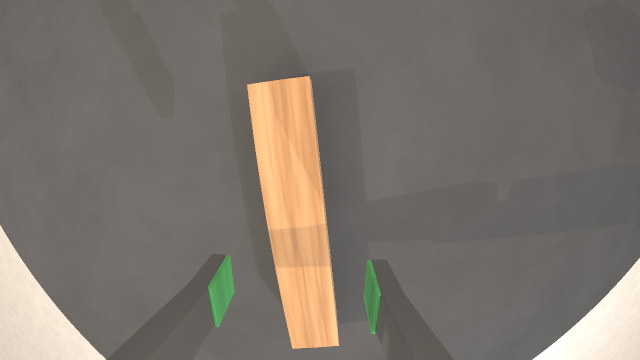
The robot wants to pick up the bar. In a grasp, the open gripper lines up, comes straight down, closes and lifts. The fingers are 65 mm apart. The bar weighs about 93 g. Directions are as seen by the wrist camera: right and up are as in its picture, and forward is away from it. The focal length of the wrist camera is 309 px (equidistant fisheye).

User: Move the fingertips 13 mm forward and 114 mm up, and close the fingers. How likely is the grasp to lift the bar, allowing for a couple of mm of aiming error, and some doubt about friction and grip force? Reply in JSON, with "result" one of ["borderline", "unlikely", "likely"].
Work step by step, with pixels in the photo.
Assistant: Open fingertips: (241, 56) and (360, 56)
Their height above the table: 14 mm
Way in: clear.
Between the pads: nothing. They close 3 mm to the side of it.
Answer: {"result": "unlikely"}

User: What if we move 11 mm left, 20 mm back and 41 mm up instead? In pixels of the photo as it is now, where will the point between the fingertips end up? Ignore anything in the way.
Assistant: (267, 195)

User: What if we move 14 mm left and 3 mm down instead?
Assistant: (269, 282)

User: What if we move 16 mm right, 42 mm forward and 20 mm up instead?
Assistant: (328, 224)

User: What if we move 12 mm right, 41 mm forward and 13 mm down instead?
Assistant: (321, 276)

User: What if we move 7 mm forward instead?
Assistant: (298, 273)
